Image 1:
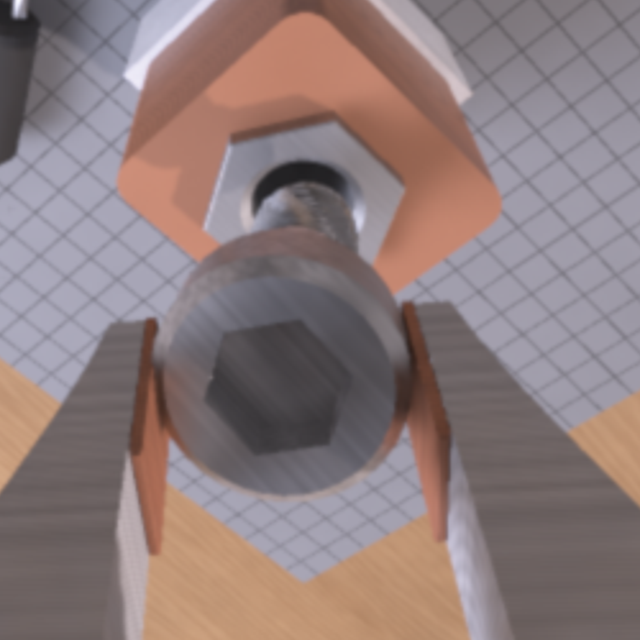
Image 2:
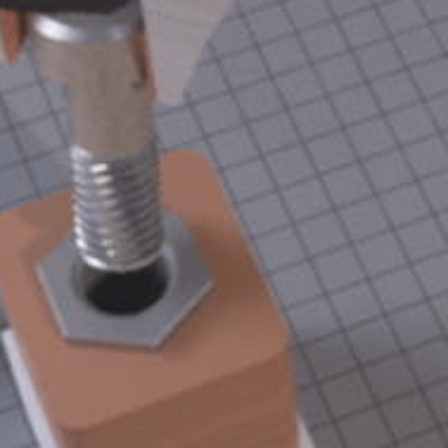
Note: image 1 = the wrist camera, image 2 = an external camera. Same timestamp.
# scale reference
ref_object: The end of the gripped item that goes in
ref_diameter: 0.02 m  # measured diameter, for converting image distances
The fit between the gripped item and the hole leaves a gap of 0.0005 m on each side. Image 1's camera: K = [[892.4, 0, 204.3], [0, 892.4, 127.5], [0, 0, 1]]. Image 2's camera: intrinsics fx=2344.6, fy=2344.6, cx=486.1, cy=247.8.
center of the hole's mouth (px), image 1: (302, 210)
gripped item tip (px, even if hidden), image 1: (306, 231)
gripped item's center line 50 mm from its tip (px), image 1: (287, 330)
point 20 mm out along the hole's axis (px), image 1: (307, 270)
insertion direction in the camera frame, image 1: [0.05, -0.46, 0.89]
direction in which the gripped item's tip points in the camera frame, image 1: [0.16, -0.15, 0.97]
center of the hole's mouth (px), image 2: (124, 272)
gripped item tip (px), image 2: (122, 246)
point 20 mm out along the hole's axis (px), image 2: (113, 226)
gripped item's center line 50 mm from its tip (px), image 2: (104, 65)
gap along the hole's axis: 9.7 mm
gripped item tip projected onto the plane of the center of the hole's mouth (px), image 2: (127, 268)
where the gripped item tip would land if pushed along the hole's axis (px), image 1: (303, 204)
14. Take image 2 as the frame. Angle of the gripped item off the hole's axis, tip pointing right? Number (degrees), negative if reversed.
-5
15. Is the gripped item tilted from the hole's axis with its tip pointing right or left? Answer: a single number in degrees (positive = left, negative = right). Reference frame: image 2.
5
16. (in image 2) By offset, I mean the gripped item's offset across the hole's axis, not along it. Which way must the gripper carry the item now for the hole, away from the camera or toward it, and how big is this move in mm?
Toward the camera, 1.0 mm.
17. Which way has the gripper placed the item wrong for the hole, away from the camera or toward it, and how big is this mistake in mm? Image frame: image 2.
Away from the camera, 1.0 mm.
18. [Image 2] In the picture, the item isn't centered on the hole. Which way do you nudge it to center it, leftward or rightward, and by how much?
Leftward, 0.9 mm
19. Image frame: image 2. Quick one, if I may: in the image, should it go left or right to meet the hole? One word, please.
left
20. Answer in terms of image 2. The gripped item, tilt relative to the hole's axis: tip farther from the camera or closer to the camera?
closer
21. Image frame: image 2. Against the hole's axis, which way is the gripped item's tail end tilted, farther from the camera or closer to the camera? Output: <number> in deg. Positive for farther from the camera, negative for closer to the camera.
18
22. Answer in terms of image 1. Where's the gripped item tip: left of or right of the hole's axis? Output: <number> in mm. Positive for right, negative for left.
0.3
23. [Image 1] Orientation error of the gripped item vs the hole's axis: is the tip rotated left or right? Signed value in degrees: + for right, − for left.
4
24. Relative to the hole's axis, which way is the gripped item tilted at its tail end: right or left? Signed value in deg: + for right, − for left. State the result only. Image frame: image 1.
-4
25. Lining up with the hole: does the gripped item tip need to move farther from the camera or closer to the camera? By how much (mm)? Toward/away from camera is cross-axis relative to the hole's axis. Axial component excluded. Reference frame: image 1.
farther, 1.4 mm
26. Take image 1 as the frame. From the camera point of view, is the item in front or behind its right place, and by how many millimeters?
In front, 1.4 mm
